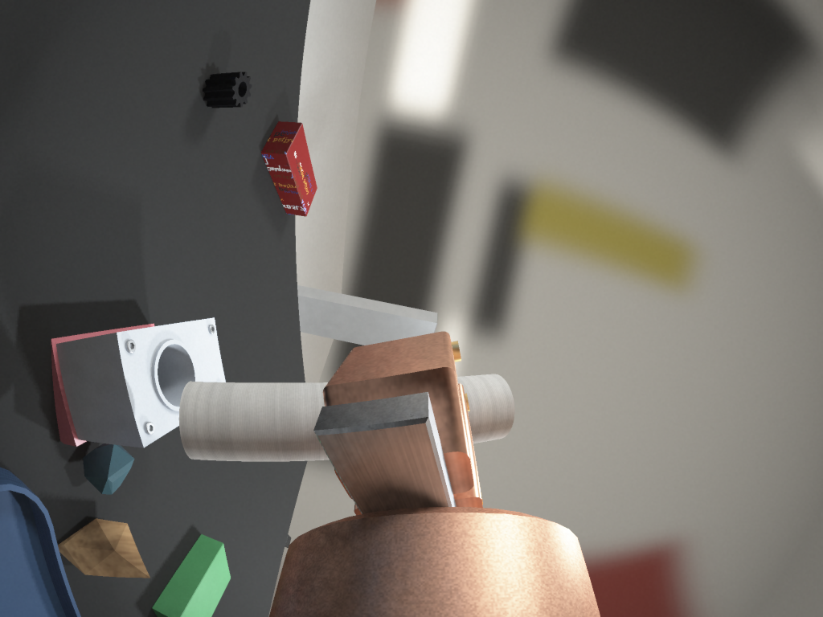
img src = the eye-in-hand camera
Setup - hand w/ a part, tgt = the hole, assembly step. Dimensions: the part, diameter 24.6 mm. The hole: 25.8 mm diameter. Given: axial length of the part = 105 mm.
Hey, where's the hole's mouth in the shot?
(177, 375)
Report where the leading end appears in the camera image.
(192, 420)
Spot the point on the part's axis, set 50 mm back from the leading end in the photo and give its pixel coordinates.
(346, 420)
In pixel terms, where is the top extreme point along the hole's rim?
(176, 344)
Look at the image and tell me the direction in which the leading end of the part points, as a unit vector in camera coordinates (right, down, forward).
[-0.95, -0.01, -0.31]
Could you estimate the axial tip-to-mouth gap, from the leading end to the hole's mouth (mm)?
24.9 mm
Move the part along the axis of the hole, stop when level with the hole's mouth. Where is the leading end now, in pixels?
(140, 419)
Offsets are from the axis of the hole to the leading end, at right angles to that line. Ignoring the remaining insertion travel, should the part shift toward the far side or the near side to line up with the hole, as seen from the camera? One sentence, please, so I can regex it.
It should shift toward the far side.
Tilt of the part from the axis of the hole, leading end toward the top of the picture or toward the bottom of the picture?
up
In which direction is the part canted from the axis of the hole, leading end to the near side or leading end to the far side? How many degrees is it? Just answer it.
near side, 18°
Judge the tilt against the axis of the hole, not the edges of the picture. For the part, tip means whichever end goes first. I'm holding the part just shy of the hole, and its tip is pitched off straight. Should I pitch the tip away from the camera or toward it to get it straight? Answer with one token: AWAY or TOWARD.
AWAY
